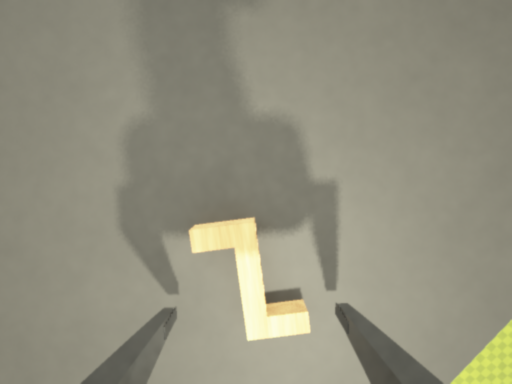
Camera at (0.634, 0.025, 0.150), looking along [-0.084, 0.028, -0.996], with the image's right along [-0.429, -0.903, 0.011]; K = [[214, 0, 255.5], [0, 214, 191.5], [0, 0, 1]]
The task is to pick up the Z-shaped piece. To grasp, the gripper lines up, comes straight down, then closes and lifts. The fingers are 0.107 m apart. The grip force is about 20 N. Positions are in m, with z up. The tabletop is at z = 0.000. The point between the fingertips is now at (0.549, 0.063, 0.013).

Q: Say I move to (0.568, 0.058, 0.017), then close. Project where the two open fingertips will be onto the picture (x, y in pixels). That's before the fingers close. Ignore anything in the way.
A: (167, 288) and (332, 284)

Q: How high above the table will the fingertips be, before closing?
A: 0.017 m

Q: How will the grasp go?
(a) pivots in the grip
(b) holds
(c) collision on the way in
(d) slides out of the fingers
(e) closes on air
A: e

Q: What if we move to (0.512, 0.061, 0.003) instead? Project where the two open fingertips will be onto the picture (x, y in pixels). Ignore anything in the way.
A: (208, 345) and (352, 341)

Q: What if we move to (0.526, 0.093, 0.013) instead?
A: (154, 359) and (309, 355)
